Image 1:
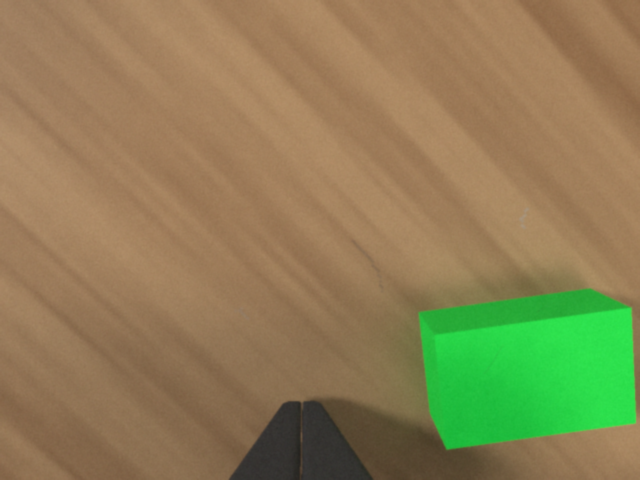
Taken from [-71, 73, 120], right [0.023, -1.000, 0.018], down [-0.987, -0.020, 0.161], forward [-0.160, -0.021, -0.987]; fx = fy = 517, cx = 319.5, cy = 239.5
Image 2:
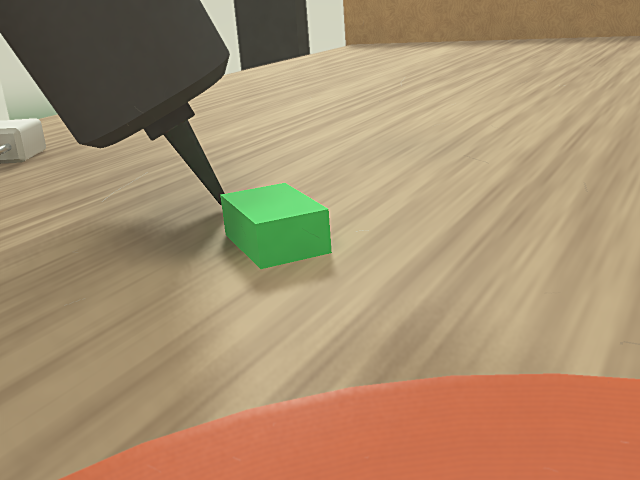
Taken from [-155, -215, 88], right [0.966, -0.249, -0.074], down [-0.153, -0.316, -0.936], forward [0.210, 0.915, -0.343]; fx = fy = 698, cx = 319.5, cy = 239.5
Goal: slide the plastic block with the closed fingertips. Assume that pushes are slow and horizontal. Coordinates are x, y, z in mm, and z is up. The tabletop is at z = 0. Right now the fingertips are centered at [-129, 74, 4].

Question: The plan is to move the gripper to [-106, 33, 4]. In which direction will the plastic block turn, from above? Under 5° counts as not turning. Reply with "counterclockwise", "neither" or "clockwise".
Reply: clockwise

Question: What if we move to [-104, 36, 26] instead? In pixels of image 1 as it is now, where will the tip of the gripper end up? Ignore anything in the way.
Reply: [498, 340]

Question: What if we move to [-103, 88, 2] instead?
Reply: [242, 292]
